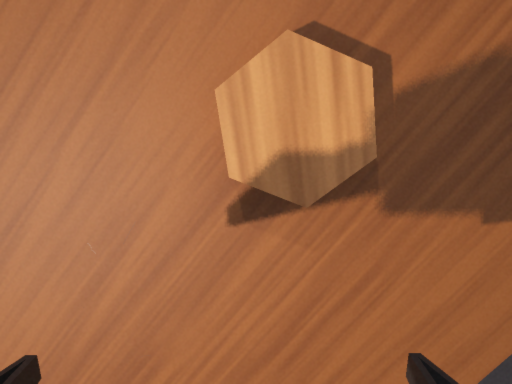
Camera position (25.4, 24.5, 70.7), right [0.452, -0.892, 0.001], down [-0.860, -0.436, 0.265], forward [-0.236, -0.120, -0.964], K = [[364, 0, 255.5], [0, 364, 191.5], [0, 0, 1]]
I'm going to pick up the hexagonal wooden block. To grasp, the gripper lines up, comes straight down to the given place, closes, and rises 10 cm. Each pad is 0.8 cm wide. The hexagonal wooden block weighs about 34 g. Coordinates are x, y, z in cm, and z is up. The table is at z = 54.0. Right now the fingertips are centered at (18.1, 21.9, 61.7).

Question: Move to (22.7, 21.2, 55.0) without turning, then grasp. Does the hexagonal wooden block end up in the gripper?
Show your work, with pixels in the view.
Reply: Open fingertips: (171, 184) and (415, 183)
Their height above the table: 1.0 cm
Way in: clear.
The fingers overlap it by 0.7 cm from their tips.
They meet a corner or a slope.
That's too steep for friction to hold.
Answer: No.
